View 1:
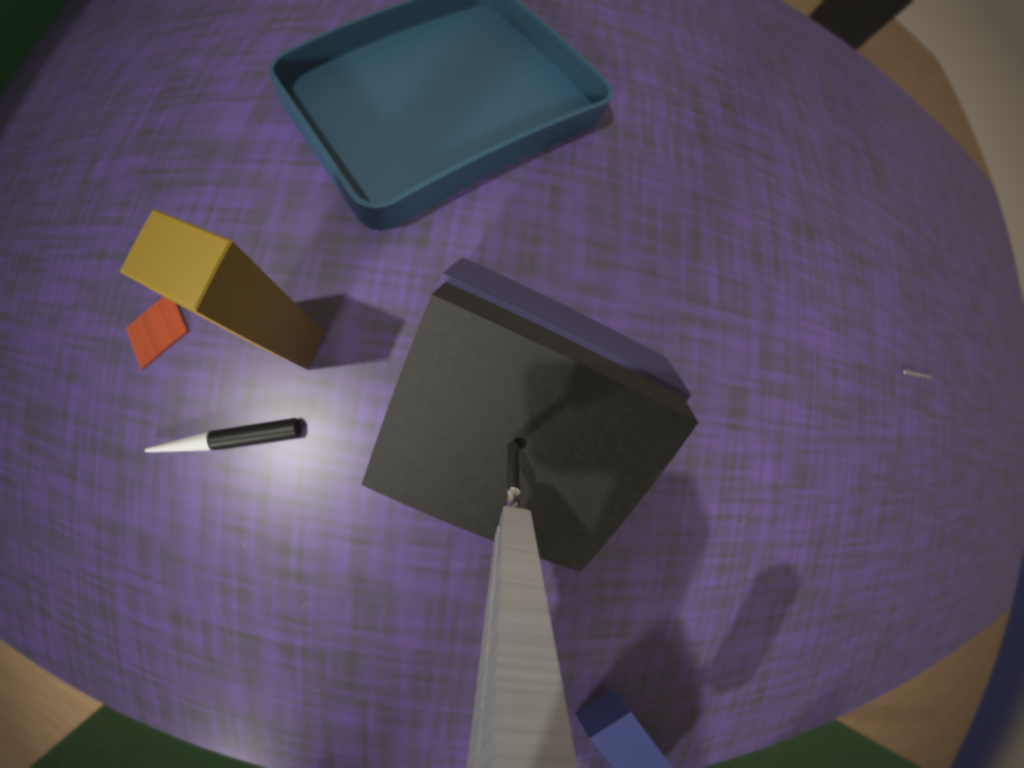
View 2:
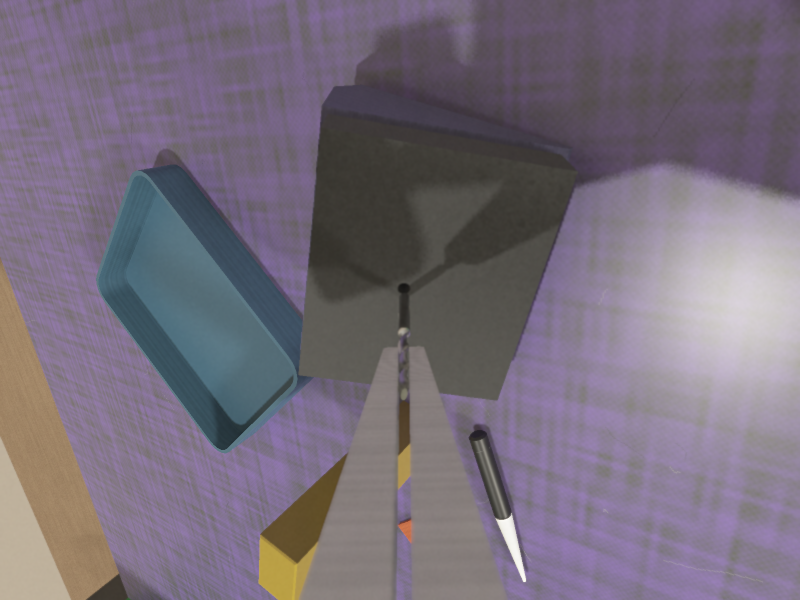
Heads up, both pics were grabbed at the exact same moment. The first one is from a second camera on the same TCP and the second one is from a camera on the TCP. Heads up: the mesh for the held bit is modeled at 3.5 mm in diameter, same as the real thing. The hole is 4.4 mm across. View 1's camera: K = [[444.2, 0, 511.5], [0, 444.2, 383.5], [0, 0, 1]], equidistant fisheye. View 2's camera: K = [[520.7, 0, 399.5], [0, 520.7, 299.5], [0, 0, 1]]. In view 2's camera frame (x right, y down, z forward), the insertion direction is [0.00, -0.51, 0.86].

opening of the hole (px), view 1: [519, 443]
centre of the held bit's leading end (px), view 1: [513, 445]
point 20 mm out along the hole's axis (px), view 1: [515, 480]
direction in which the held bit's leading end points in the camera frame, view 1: [0.00, -0.42, 0.91]
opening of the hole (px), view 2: [403, 288]
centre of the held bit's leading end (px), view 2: [404, 297]
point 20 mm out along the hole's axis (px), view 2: [404, 320]
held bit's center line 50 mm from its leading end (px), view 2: [404, 386]
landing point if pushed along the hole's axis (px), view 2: [404, 293]
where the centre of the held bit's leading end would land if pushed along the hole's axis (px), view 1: [513, 441]
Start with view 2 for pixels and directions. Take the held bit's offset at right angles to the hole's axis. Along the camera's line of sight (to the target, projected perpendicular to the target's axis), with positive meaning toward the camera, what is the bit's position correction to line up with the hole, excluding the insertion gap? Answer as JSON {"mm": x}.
{"mm": 2.0}
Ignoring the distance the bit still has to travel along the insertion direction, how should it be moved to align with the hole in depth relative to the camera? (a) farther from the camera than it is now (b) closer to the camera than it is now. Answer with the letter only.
b
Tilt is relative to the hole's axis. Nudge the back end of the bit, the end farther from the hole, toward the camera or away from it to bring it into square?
Away from it
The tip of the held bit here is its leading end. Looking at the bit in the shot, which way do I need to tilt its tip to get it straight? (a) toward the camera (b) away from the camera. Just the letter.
a
